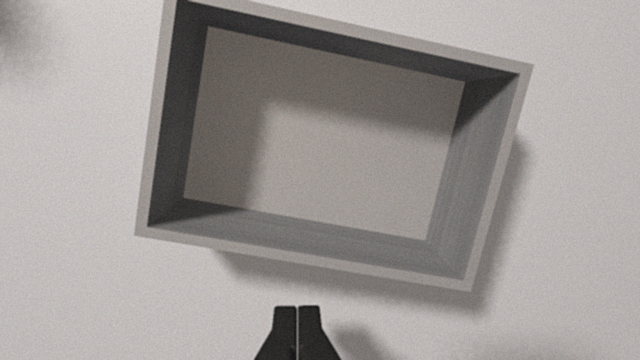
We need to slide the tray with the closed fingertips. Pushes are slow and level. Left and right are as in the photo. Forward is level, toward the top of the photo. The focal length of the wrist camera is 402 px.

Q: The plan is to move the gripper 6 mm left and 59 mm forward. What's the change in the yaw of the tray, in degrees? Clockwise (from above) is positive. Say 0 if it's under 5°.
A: 15

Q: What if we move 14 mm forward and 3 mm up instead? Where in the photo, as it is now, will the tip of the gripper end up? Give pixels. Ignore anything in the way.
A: (296, 285)

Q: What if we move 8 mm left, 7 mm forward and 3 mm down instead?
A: (277, 295)
